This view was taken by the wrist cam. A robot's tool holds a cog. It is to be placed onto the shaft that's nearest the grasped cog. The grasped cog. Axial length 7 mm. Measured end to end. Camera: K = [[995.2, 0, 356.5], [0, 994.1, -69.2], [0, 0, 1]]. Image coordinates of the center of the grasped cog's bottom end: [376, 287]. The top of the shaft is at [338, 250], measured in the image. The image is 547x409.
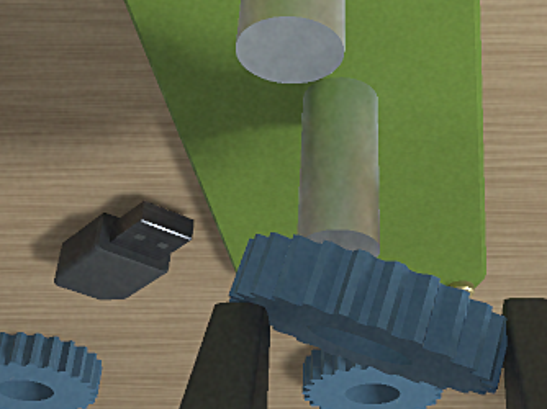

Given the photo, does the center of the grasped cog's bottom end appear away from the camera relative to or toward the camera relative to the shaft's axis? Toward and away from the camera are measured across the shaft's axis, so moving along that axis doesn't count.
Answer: Toward
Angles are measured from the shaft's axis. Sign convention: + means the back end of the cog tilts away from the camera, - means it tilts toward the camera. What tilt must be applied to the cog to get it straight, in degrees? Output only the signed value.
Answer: -14
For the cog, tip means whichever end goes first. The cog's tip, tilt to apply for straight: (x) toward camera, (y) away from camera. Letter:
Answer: y
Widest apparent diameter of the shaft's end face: 84 px
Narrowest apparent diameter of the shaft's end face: 40 px
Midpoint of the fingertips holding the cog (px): [384, 313]
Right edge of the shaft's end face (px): [380, 250]
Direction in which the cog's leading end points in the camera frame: [0.31, -0.82, 0.49]
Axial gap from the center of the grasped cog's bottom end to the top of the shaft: 10.1 mm
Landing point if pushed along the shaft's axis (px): [375, 216]
